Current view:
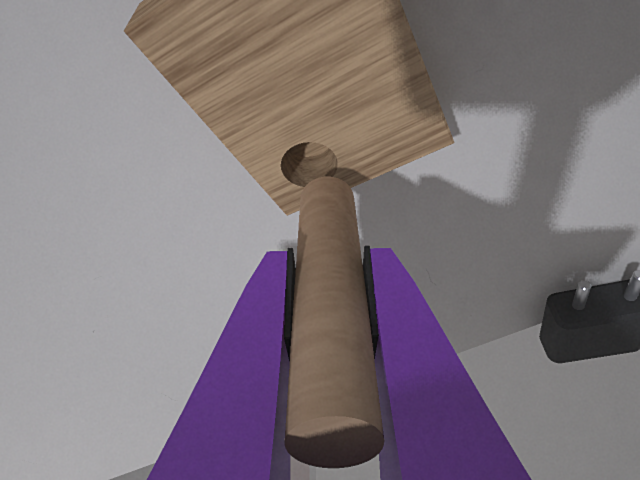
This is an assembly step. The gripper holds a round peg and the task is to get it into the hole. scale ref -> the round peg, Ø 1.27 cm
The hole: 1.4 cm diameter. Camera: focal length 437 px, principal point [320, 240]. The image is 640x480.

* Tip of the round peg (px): [327, 200]
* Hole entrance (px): [309, 165]
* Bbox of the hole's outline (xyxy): [280, 142, 337, 187]
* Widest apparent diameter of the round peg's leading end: 54 px
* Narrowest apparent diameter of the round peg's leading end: 46 px
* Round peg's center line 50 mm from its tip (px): [332, 382]
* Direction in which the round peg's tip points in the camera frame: [0.00, -0.60, 0.80]
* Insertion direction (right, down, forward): [-0.05, -0.75, 0.66]
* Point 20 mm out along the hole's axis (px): [312, 224]

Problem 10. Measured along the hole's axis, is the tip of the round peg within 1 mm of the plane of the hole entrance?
No
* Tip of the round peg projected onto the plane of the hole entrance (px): [324, 173]

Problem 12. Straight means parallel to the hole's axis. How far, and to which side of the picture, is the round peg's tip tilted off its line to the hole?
2° to the right

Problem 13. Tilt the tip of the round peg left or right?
Left

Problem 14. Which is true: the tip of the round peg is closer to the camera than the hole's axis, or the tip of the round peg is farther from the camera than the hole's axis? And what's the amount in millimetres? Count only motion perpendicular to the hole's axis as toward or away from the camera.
Farther, 2.8 mm

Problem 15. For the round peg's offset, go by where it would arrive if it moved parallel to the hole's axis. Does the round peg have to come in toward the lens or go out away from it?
in

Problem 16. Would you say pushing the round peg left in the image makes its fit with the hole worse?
No

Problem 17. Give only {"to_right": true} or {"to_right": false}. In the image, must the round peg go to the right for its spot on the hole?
{"to_right": false}

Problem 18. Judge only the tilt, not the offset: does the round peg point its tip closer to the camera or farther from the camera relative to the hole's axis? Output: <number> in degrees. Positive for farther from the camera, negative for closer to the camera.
12

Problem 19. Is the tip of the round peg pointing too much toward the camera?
No
